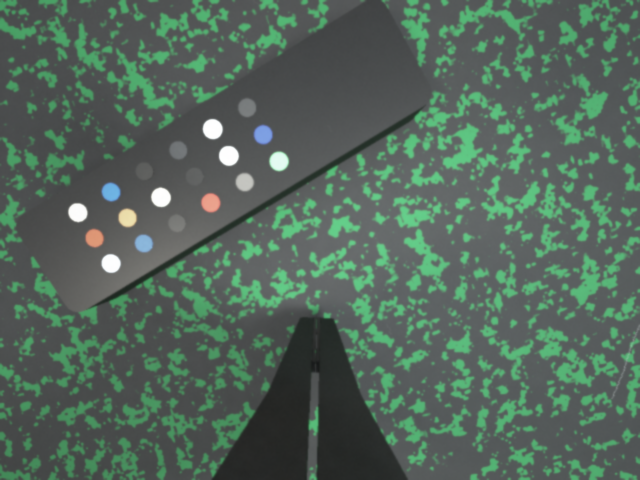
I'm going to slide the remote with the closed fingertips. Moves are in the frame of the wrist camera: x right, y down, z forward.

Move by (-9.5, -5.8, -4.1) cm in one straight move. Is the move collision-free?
Yes.

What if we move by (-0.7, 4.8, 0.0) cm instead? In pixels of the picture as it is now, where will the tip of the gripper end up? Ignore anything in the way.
(301, 428)
